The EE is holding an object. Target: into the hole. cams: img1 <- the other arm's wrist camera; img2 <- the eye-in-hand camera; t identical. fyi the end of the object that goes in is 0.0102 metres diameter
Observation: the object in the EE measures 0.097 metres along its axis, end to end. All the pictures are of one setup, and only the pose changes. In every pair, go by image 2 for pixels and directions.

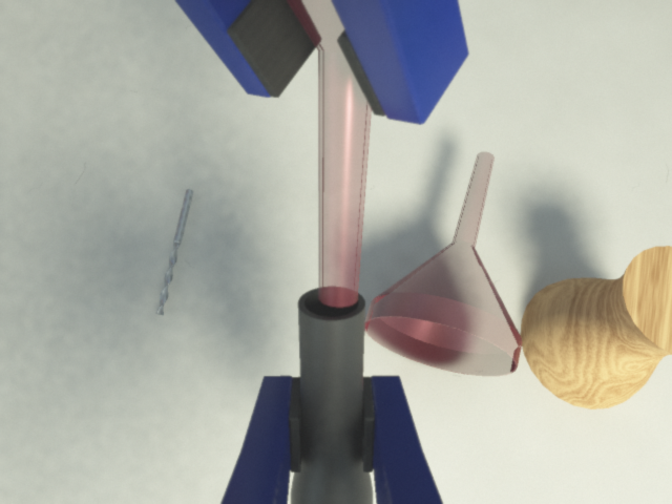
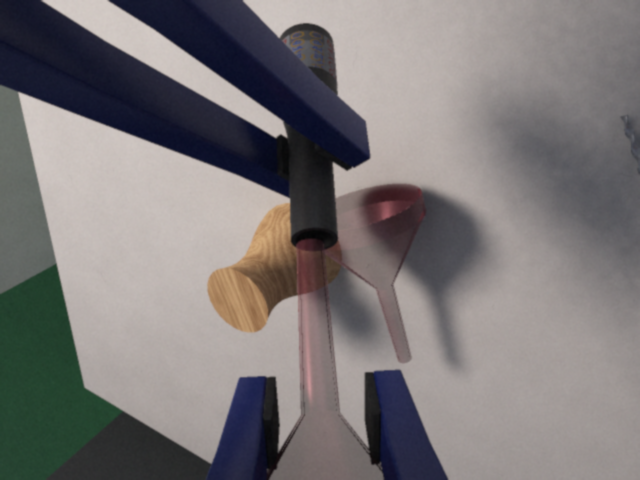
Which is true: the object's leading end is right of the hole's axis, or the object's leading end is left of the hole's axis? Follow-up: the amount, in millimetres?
1 mm left
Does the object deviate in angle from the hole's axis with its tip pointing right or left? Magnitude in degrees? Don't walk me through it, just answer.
1° left
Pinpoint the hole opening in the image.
[314, 239]
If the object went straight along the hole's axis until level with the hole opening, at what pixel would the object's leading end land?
[310, 241]
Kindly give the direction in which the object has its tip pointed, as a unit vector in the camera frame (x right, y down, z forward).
[-0.06, -0.90, 0.44]
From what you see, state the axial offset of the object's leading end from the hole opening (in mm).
1

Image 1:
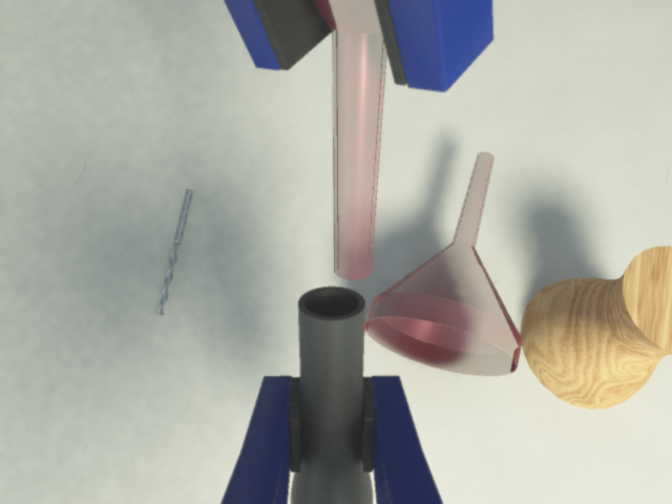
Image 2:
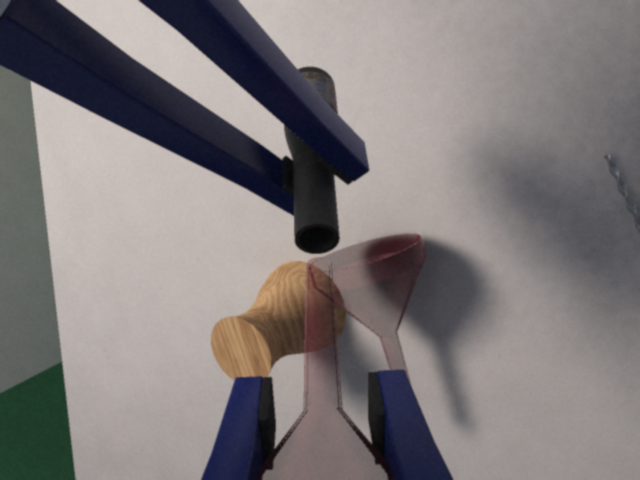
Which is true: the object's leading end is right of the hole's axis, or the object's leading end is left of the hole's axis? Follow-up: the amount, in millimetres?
0 mm
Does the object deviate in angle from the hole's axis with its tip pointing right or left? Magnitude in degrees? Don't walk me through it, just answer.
1° right
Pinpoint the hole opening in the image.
[317, 239]
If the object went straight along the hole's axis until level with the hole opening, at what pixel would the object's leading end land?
[318, 254]
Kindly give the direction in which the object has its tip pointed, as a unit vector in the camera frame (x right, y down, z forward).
[-0.02, -0.75, 0.66]
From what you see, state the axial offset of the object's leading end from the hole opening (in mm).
5
